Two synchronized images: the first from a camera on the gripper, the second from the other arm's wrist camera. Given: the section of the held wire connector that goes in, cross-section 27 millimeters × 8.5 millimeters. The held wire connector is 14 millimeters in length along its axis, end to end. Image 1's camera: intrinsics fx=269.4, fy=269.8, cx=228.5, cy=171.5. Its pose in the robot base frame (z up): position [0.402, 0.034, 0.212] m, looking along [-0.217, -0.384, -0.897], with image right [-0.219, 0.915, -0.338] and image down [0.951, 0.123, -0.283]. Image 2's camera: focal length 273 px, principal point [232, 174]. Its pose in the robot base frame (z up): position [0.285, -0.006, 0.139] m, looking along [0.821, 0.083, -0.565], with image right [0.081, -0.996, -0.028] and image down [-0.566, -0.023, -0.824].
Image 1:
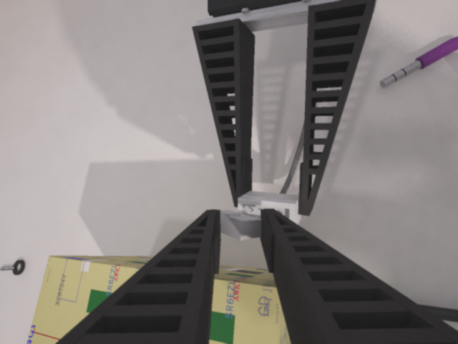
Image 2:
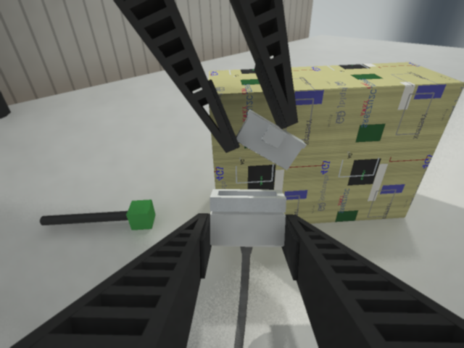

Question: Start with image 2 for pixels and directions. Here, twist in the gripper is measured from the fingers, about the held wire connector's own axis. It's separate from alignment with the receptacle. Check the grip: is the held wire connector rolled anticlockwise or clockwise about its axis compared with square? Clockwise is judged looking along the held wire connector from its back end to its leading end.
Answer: clockwise
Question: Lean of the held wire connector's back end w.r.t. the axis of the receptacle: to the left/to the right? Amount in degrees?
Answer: 30° right
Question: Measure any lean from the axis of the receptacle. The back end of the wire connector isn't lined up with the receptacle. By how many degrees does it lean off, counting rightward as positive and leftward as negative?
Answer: +30°
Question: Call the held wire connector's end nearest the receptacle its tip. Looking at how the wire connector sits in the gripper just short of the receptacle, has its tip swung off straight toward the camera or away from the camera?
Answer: Its tip has swung 8° away from the camera.
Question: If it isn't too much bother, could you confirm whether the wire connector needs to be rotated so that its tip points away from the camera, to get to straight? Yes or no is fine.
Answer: No
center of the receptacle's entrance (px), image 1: [265, 214]
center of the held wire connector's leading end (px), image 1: [244, 222]
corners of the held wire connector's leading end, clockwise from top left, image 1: [229, 209], [263, 219], [261, 237], [227, 224]
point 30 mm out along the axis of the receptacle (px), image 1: [247, 231]
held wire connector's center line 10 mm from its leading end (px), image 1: [229, 223]
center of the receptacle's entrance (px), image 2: [247, 193]
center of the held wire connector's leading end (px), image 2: [260, 153]
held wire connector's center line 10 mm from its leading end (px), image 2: [272, 134]
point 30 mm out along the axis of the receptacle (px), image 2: [248, 129]
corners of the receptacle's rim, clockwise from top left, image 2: [218, 190], [275, 191], [278, 196], [217, 195]
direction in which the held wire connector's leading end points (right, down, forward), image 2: [-0.49, 0.81, 0.31]
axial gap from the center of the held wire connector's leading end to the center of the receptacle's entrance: 1.90 cm
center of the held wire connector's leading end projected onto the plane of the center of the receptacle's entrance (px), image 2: [259, 193]
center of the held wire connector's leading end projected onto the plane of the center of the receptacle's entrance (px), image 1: [255, 212]
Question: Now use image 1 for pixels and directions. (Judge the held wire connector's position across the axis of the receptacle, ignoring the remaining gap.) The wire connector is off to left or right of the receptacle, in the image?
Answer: Left
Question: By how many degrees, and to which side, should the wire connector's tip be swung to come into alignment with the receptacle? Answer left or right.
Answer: 29 degrees, left
